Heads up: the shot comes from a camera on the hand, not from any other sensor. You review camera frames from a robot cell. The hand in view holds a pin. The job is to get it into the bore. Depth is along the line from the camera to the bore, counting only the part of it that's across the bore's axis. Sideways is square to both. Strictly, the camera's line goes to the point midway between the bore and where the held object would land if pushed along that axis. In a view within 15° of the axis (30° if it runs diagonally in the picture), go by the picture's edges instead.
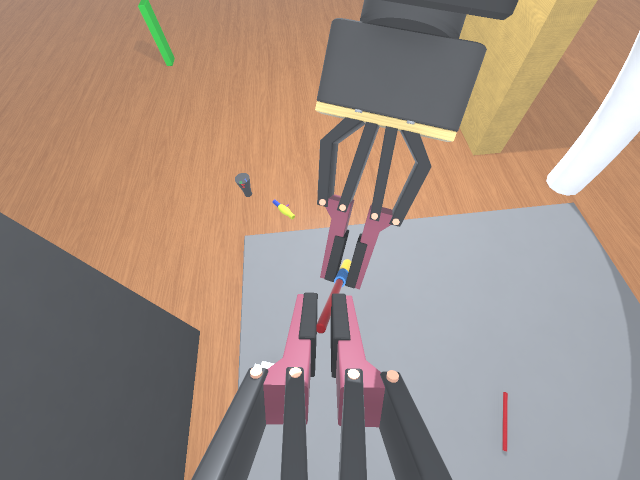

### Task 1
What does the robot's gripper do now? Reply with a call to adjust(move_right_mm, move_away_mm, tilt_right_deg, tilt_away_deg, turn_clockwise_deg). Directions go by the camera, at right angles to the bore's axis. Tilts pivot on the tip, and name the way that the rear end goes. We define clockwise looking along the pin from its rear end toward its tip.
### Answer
adjust(0.2, 0.1, 0, 0, 0)
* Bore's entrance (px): [339, 282]
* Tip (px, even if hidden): [339, 282]
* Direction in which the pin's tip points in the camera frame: [0.19, -0.20, 0.96]
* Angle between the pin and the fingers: 15.1 degrees
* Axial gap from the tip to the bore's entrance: 1 mm
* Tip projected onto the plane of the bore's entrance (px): [339, 281]
